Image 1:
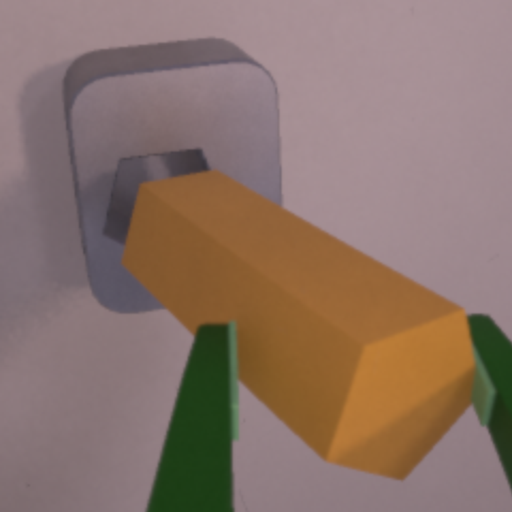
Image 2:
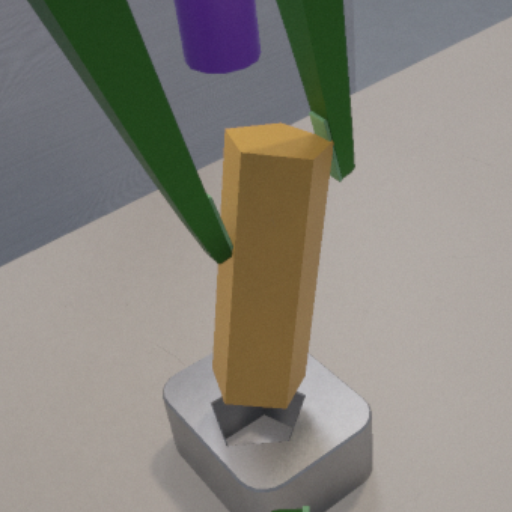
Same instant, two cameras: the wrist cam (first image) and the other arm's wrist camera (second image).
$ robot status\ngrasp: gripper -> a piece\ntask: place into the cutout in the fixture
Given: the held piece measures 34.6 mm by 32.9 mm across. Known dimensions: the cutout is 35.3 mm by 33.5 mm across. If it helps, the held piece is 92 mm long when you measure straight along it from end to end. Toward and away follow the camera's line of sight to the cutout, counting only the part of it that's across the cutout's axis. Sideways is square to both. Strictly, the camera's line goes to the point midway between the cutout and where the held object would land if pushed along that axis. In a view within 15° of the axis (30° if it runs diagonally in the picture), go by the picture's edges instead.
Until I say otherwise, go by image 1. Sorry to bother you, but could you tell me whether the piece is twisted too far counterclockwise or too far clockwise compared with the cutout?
Clockwise
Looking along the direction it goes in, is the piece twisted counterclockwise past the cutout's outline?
No.
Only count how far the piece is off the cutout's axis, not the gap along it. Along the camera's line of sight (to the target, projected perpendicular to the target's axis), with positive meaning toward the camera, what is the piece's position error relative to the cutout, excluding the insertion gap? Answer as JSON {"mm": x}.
{"mm": -1.1}
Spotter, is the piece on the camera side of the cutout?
No
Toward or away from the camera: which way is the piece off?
Away from the camera
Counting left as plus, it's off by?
-1.3 mm
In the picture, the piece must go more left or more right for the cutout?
More left
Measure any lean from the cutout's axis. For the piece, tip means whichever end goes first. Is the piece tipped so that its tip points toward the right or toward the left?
Its tip points toward the left.
